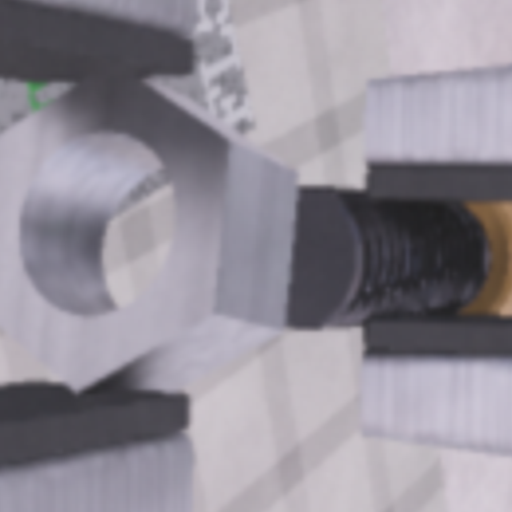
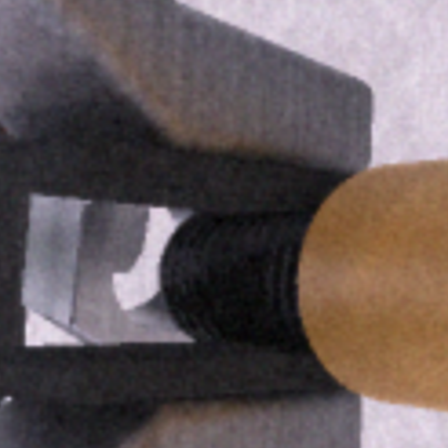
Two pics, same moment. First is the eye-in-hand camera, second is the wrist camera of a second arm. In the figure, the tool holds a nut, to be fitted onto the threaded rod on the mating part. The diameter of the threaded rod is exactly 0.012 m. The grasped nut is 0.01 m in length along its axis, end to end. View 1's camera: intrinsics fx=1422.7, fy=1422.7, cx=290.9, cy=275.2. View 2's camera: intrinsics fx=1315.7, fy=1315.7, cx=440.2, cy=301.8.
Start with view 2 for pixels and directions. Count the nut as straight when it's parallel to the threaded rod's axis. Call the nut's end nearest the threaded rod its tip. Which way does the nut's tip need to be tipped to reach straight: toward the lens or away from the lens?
Toward the lens, by 5.0°.
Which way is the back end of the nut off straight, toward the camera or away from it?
Toward the camera, by 5.0°.
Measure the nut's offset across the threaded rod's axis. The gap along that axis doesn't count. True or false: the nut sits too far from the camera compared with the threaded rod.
True
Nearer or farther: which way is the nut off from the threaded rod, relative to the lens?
Farther
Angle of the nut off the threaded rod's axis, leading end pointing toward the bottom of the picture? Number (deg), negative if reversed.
9.4
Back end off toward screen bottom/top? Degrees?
Toward screen top, 9.4°
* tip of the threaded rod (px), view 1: (297, 258)
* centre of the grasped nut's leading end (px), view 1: (174, 248)
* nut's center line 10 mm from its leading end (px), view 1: (96, 224)
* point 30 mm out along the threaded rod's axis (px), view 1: (41, 261)
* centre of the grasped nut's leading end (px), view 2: (174, 267)
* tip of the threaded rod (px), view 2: (220, 276)
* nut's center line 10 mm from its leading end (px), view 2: (122, 249)
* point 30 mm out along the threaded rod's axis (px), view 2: (80, 271)
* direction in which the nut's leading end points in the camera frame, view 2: [0.66, 0.20, -0.73]
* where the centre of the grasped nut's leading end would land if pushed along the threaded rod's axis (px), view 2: (244, 269)
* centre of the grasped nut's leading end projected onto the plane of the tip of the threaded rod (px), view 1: (273, 248)
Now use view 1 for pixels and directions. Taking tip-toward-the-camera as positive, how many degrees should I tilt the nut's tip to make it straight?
5.3 degrees
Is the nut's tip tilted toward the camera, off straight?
No.
